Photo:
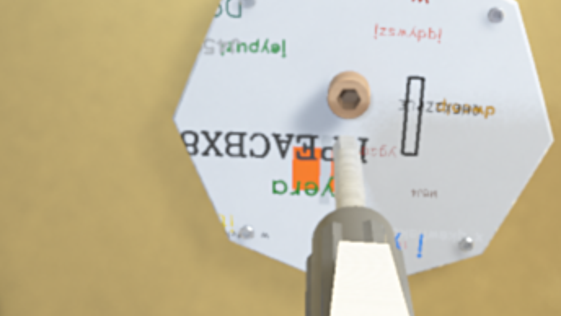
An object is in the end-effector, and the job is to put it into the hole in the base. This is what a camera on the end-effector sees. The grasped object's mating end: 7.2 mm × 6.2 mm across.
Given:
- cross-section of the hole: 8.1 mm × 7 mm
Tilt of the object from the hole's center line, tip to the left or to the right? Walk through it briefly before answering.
Tip at x=345, y=145
50 mm back along its center line: x=352, y=233
If it were straight, that would be at x=343, y=226
The difference has a component of 9.8 px to the right
At about 4.66 px/mm, that's 9.8 / 4.66 = 2.1 mm
Its tail end leans asin(2.1 / 50) = 2° that way, so its tip points to the left
=> Left

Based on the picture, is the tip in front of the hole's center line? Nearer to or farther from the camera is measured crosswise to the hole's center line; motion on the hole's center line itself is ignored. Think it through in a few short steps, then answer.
Tip at x=345, y=145, hole at x=348, y=99
Gap along the axis ≈ 37.1 mm
Pushed straight in, it lands at x=347, y=104
Its miss has a component of 5.5 px away from the viewer
Scale that way ≈ 3.0 px/mm
Offset = 5.5 / 3.0 = 1.8 mm
=> No

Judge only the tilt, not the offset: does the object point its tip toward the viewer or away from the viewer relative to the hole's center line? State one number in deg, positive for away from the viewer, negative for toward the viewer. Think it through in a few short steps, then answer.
Tip at x=345, y=145
50 mm back along its center line: x=352, y=233
If it were straight, that would be at x=343, y=226
The difference has a component of 6.5 px away from the viewer
At about 4.16 px/mm, that's 6.5 / 4.16 = 1.6 mm
Its tail end leans asin(1.6 / 50) = 2° that way, so its tip points toward the viewer
=> -2

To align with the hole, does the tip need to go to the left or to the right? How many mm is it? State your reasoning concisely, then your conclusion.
Tip at x=345, y=145, hole at x=348, y=99
Gap along the axis ≈ 37.1 mm
Pushed straight in, it lands at x=347, y=104
Its miss has a component of 1.6 px to the left
Scale that way ≈ 3.18 px/mm
Offset = 1.6 / 3.18 = 0.5 mm
=> Right, 0.5 mm
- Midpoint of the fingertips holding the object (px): x=358, y=311
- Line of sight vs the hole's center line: 17 degrees
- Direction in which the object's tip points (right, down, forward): [-0.03, -0.55, 0.83]
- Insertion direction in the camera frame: [0.02, -0.53, 0.85]
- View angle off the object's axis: 22 degrees
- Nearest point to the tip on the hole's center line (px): x=347, y=139
